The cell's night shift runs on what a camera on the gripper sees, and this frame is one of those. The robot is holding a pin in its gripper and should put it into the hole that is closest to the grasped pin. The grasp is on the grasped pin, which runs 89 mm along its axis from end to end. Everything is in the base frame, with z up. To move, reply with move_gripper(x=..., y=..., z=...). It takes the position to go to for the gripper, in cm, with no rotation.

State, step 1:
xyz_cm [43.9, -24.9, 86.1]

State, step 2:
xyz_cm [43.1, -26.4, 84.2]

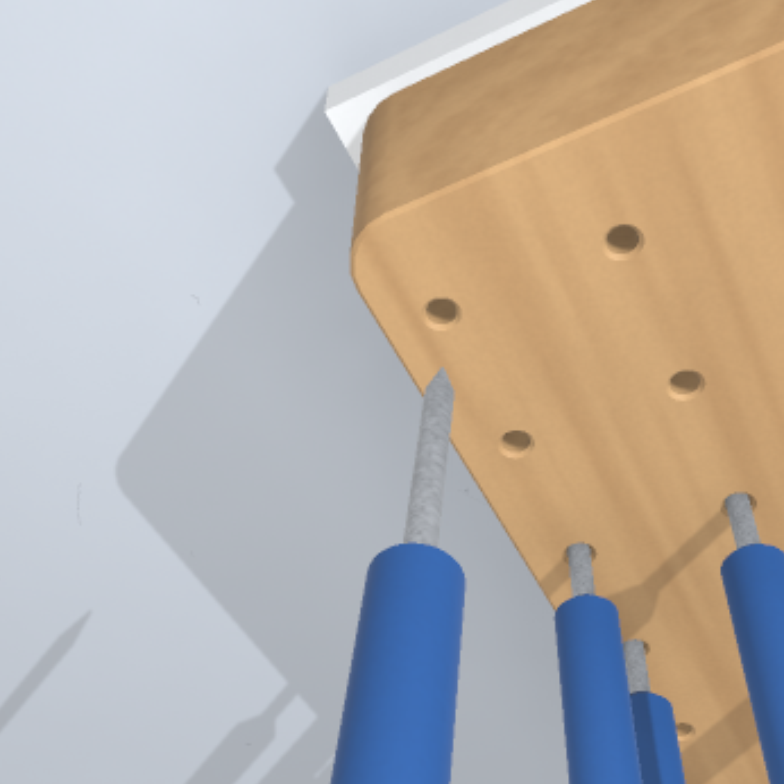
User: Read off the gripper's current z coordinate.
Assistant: 84.2 cm

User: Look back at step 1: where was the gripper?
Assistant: [43.9, -24.9, 86.1]

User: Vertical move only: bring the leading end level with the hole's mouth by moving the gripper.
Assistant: move_gripper(x=43.1, y=-26.4, z=82.5)
